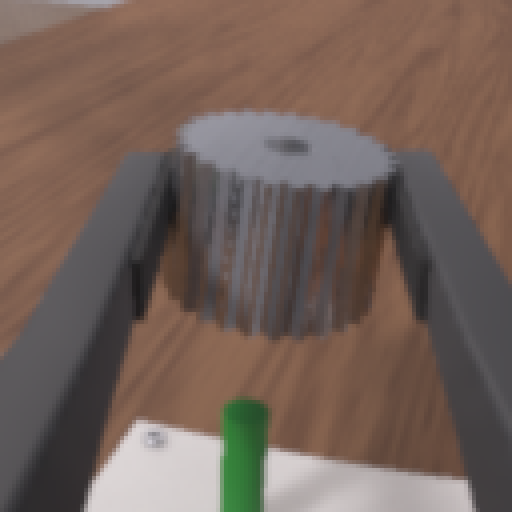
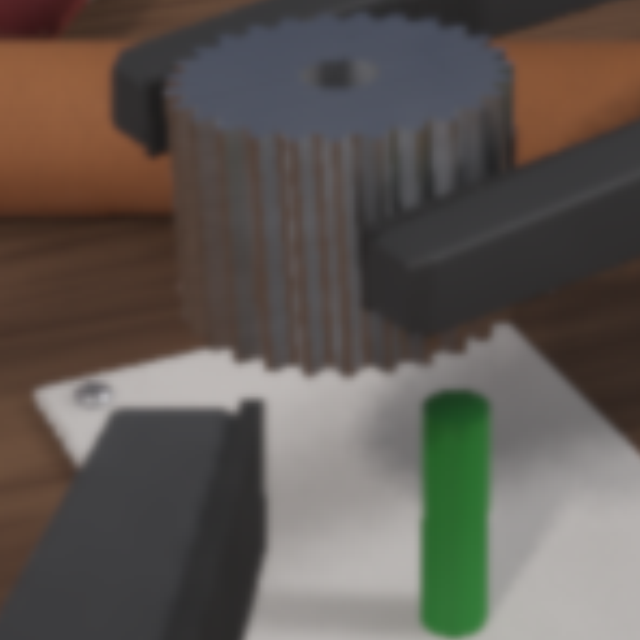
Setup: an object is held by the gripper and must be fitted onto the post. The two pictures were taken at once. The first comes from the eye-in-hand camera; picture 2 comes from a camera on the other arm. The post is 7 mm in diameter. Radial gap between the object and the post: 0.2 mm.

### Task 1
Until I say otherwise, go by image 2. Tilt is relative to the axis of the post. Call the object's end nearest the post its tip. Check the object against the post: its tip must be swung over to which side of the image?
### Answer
Left

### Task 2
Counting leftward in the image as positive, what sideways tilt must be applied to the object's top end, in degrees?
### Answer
-3°

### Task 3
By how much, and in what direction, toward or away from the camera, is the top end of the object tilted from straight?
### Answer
4° away from the camera

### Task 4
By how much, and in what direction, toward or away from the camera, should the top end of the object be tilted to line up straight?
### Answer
4° toward the camera

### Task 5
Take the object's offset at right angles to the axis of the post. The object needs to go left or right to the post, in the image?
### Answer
Right

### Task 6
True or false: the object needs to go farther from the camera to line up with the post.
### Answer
True
